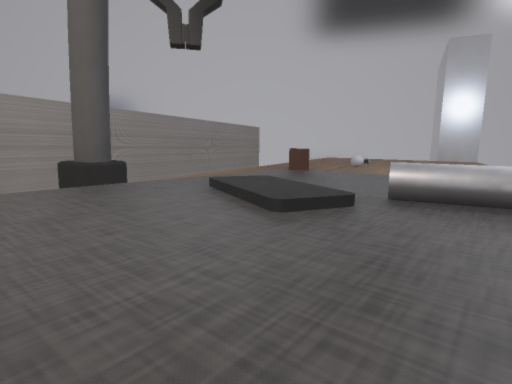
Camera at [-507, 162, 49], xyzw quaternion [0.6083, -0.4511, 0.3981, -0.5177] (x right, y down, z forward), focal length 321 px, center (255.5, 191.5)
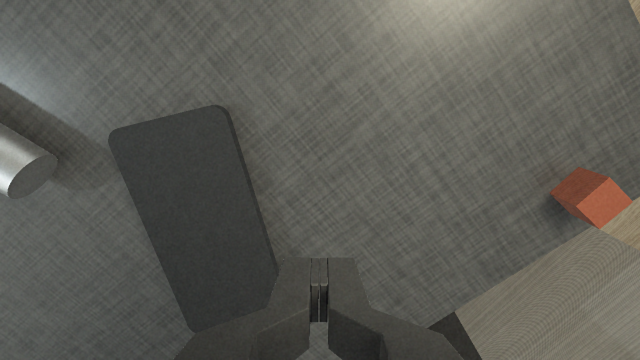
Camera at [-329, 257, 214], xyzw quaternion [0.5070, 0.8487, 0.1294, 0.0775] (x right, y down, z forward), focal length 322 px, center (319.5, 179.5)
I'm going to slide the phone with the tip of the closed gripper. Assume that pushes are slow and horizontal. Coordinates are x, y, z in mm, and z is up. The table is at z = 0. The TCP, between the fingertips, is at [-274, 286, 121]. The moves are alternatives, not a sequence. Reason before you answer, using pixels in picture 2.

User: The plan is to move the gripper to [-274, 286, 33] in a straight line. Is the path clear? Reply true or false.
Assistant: Path of the gripper's tip: [319, 275] to [319, 189]
Height above the table: 121 mm to 33 mm
Nothing is in the way.
Answer: true

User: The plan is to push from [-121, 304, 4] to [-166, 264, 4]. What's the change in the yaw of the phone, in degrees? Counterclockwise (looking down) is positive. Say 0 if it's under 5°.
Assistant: Center of mass: [207, 230]
Path: [249, 343] to [226, 282]
Looking along the push, its line passes 1 mm left of the center of mass.
That leaves almost no lever to turn it.
Answer: 0
